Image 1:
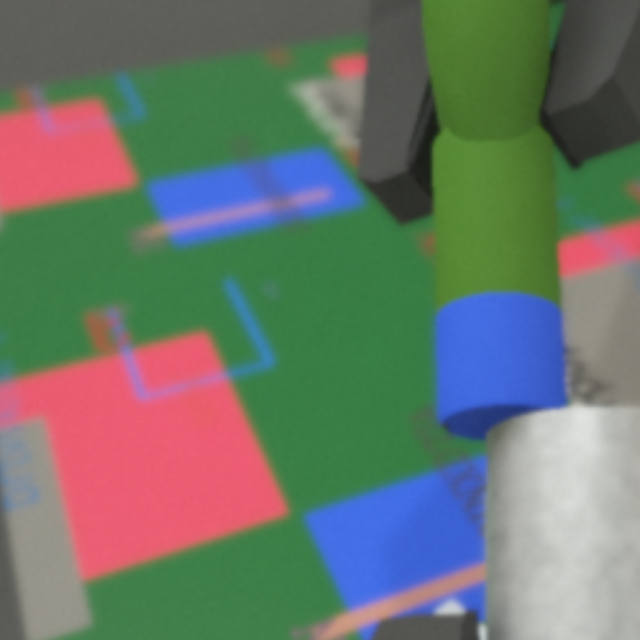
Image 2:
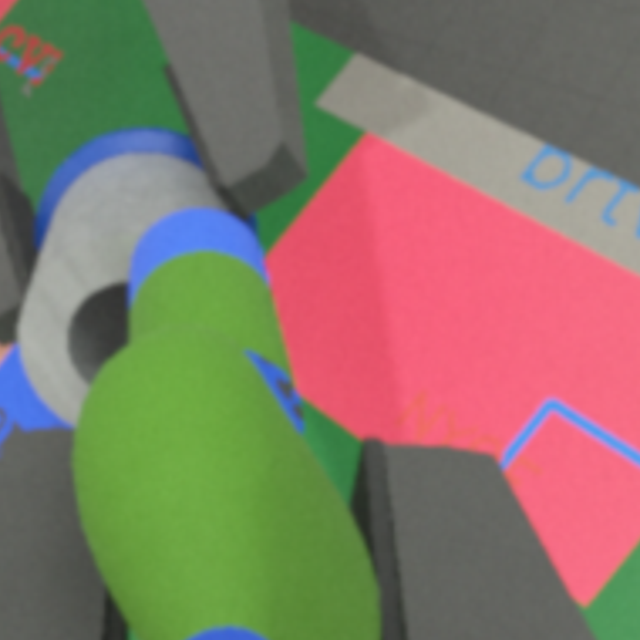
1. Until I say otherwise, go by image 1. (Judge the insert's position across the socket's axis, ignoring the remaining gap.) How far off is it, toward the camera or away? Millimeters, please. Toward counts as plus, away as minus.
+3 mm
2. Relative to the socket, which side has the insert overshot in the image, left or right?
Left
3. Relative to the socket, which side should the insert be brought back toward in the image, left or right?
Right
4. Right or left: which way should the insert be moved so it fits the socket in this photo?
right
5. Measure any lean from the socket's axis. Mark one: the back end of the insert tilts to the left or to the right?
left
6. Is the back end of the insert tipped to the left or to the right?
left
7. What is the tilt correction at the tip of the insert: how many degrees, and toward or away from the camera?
2.1° away from the camera
